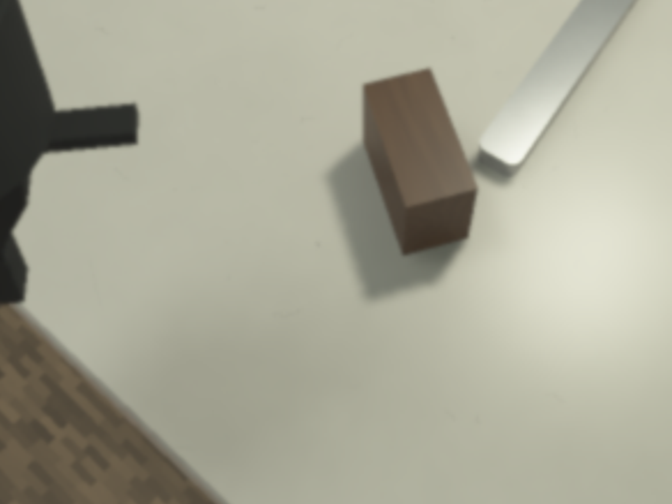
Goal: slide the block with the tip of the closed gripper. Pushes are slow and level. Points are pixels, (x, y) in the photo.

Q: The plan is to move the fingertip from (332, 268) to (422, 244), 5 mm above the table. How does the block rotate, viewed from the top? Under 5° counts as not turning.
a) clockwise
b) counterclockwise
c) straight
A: b
